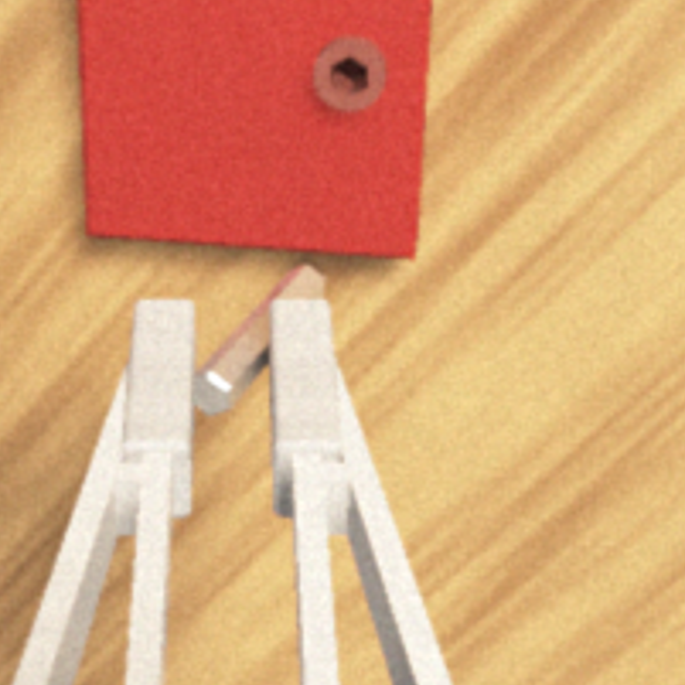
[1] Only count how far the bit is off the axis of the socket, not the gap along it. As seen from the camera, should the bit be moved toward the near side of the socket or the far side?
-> near
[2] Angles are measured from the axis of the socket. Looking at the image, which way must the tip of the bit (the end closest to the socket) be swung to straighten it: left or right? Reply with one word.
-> left
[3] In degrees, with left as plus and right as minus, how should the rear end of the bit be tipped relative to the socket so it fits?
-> -13°
